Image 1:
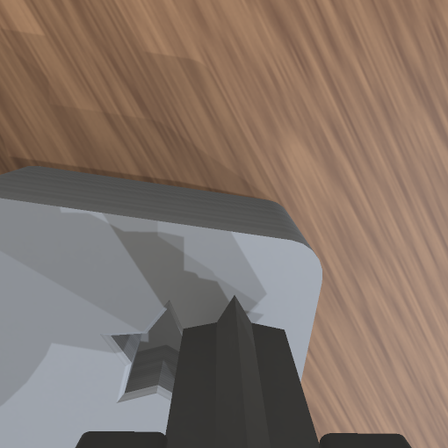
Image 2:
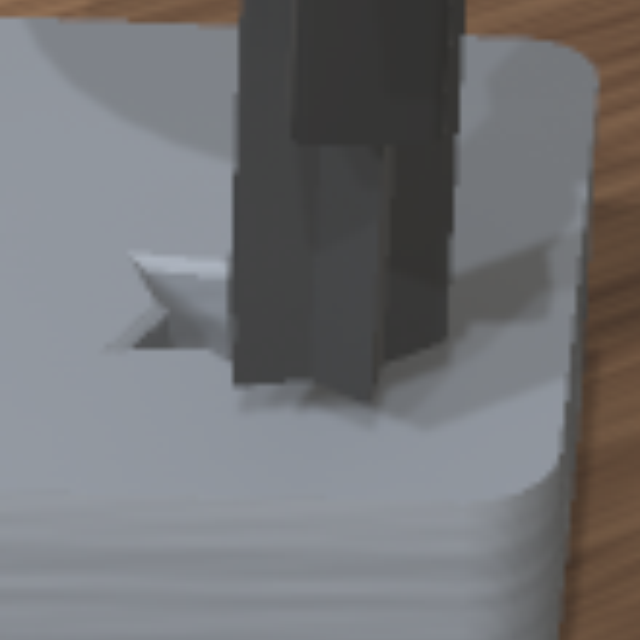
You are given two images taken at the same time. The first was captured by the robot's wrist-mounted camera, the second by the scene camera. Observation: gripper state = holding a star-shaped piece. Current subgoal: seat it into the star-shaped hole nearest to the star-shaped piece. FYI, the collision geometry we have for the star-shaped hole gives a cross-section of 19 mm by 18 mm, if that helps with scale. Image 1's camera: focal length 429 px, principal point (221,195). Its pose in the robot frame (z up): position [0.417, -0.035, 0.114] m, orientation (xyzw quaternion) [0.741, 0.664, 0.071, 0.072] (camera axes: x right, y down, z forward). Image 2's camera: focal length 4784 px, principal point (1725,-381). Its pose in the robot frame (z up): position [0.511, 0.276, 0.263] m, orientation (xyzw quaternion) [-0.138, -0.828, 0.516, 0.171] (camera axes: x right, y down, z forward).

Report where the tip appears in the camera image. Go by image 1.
(233,344)

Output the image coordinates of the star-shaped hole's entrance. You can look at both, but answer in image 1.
(161,361)

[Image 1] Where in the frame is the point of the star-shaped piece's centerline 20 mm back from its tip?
(239,432)

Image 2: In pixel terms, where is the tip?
(327,345)

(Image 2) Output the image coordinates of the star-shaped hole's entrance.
(242,304)

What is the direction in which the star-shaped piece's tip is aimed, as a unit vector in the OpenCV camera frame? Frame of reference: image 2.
[-0.16, 0.90, 0.40]

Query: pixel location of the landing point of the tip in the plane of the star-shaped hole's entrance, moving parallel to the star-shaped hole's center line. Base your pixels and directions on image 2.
(326,392)

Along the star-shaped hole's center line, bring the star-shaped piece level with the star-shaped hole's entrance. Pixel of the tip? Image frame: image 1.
(232,331)

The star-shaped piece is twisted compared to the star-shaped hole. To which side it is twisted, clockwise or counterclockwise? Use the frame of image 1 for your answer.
Counterclockwise

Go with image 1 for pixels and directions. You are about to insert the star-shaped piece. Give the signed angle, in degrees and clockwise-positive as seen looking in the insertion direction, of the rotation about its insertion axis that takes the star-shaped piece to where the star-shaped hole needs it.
+8.0°

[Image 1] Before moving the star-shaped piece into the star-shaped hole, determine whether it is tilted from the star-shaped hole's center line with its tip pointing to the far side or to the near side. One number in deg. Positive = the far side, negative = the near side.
1.0

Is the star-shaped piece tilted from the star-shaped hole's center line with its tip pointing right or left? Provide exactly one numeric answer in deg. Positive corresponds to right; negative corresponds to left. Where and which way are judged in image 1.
0.4

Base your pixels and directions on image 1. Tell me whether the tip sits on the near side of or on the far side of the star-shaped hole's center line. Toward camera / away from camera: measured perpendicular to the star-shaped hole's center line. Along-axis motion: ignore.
near side

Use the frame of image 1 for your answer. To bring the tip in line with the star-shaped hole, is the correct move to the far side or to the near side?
far side

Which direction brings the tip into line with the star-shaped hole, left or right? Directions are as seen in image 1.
left

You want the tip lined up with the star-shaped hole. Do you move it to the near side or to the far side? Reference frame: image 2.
far side
